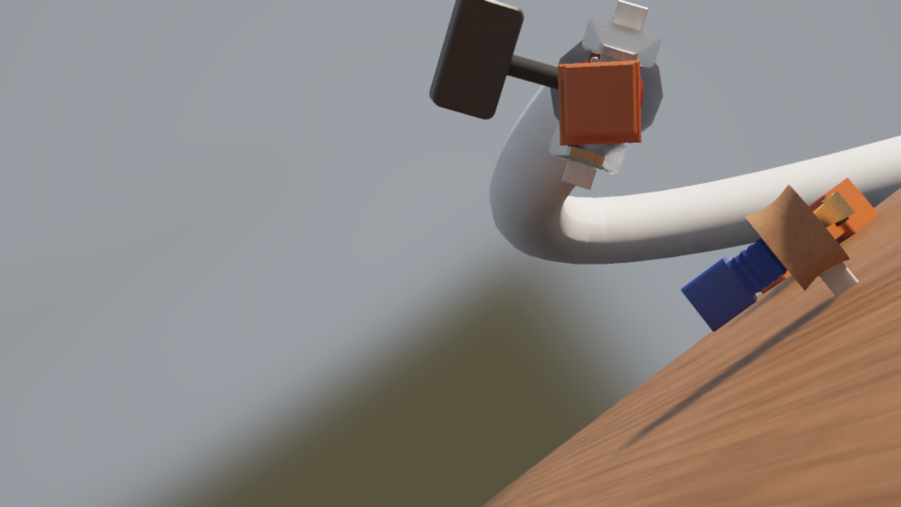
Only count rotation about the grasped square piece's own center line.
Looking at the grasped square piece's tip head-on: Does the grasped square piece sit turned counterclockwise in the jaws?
yes

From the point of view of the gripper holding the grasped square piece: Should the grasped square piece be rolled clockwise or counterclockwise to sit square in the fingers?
counterclockwise

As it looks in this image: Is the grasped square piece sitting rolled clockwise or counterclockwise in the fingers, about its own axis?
counterclockwise
